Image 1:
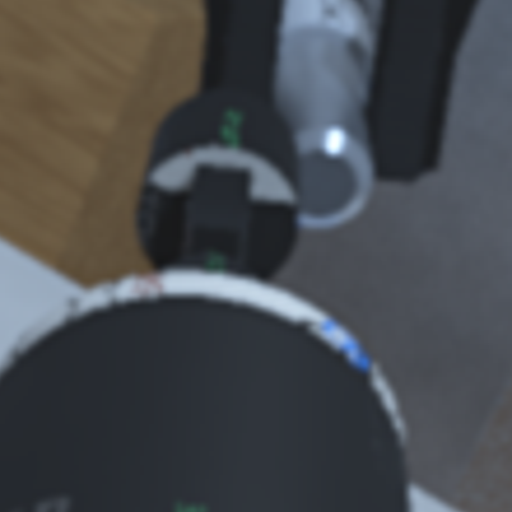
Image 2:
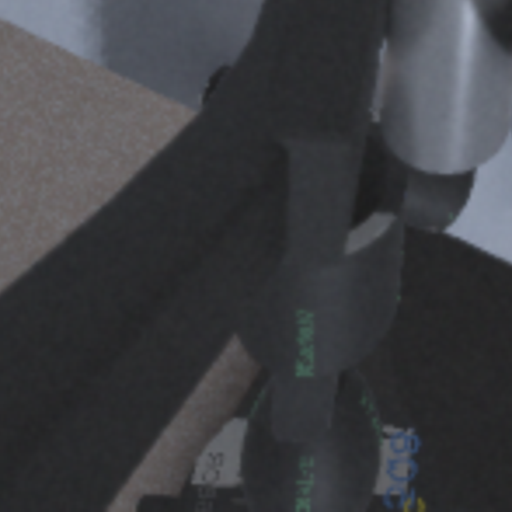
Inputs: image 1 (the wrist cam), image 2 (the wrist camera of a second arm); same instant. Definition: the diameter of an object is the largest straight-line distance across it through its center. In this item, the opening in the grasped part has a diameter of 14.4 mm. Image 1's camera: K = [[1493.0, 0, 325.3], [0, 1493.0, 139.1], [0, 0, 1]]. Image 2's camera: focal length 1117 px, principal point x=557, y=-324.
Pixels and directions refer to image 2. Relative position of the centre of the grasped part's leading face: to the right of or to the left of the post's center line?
left

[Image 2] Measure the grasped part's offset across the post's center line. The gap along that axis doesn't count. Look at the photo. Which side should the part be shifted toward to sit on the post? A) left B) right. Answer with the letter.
B

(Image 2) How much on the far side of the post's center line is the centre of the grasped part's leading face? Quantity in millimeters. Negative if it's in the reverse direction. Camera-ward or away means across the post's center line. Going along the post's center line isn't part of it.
-2.8

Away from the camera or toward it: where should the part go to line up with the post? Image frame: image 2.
Away from it
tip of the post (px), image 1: x=320, y=184
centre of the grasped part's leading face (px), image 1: x=224, y=157
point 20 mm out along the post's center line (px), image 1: x=322, y=253
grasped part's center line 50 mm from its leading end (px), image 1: x=201, y=364
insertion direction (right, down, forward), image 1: [-0.02, -0.37, 0.93]
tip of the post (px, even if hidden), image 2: x=444, y=131
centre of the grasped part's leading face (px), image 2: x=319, y=177
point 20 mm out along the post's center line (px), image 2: x=432, y=253
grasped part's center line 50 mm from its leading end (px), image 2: x=312, y=450
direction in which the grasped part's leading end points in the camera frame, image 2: [0.11, -0.88, -0.46]
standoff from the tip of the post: 3.8 mm
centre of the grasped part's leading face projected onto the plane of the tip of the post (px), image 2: x=320, y=152
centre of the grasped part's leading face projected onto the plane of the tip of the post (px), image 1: x=226, y=146
